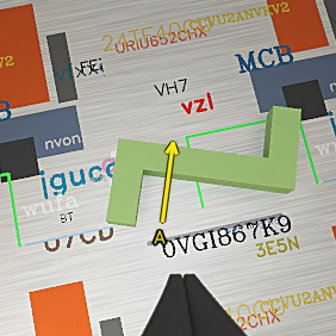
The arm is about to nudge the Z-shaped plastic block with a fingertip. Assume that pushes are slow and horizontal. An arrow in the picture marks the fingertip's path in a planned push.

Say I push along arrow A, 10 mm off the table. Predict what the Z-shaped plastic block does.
It slides, and turns clockwise by about 20° (seen from above).
